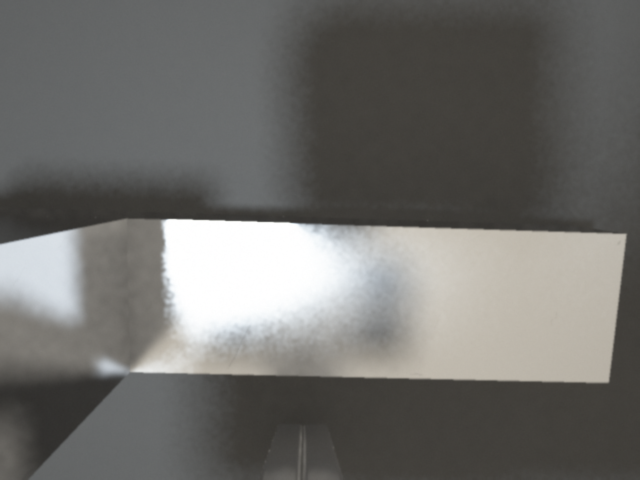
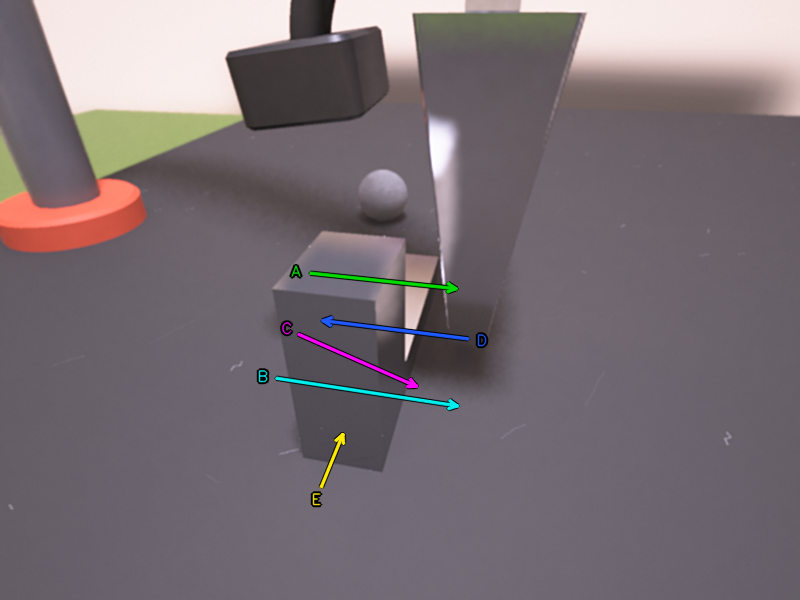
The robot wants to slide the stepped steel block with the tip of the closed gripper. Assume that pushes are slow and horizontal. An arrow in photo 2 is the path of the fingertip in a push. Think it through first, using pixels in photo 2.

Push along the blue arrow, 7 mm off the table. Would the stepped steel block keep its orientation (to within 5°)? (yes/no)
Center of mass: (371, 333)
Path: (467, 338) to (323, 320)
Looking along the push, its line passes 28 mm right of the center of mass.
Pushing on the right turns it counterclockwise.
Answer: no
